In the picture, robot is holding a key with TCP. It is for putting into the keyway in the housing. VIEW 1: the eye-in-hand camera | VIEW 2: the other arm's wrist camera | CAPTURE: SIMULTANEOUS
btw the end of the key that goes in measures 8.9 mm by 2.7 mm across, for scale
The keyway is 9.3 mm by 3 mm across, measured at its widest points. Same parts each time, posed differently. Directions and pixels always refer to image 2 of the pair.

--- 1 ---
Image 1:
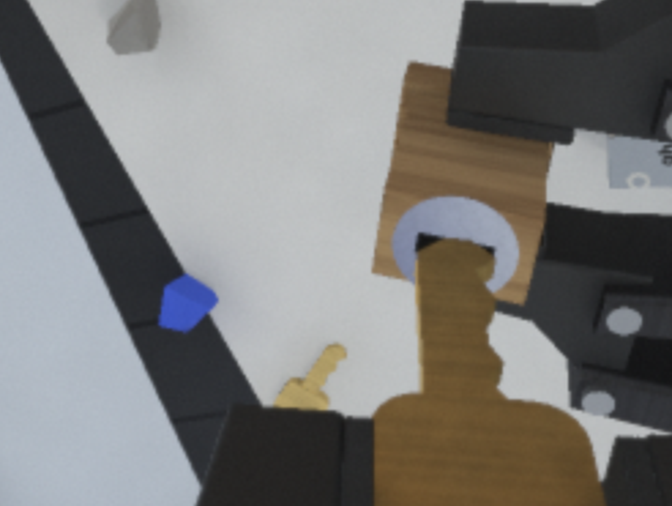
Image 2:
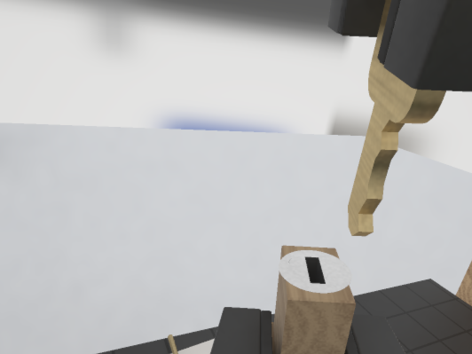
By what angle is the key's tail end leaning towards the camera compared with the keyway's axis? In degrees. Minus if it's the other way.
+9
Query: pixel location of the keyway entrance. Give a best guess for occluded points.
(314, 269)
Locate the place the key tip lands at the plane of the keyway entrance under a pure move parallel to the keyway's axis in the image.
(348, 271)
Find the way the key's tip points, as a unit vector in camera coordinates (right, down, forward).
[-0.04, 0.81, 0.58]

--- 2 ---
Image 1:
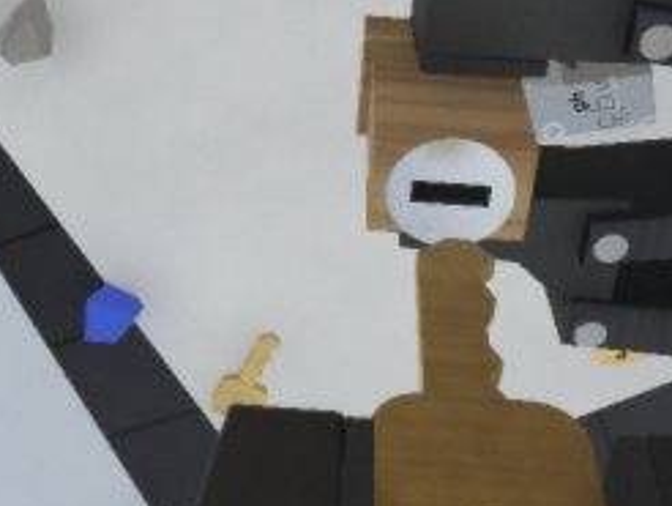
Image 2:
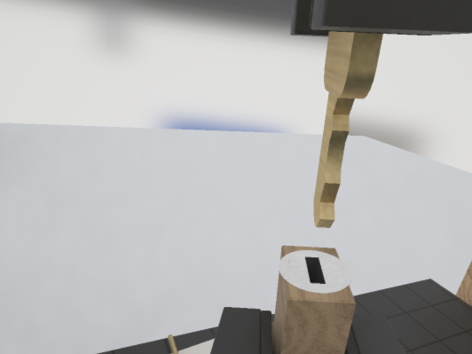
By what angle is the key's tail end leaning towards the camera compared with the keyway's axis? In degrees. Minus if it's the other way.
0
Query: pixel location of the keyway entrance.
(314, 269)
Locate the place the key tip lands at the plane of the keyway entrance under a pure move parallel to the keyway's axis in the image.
(314, 269)
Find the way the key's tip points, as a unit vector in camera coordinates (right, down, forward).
[-0.04, 0.90, 0.44]
